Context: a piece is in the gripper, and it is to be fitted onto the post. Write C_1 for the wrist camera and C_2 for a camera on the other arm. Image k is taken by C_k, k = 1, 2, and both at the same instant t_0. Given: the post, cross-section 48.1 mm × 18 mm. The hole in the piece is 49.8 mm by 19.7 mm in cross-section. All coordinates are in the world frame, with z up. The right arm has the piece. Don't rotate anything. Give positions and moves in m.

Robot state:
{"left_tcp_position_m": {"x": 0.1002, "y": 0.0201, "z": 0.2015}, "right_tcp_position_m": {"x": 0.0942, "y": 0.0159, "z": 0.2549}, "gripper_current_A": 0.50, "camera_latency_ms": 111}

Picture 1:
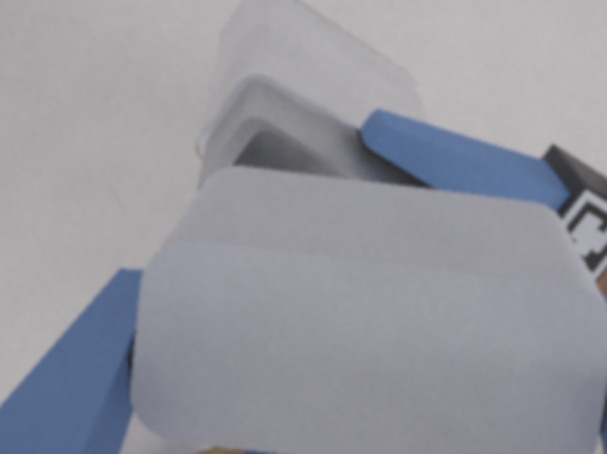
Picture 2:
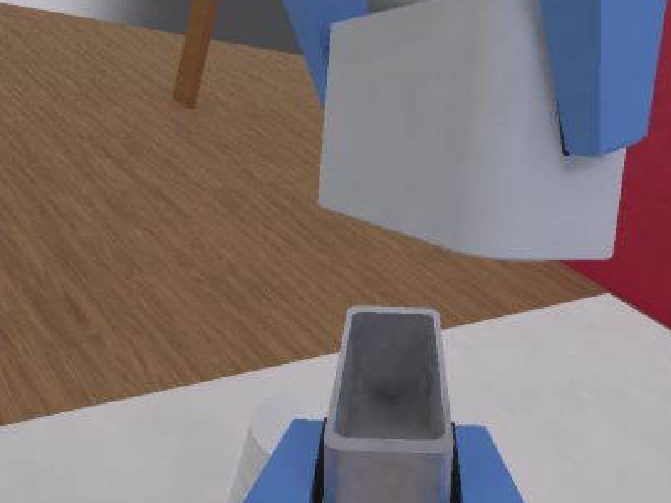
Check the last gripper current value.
0.50 A

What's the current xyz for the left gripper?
{"x": 0.1002, "y": 0.0201, "z": 0.2015}
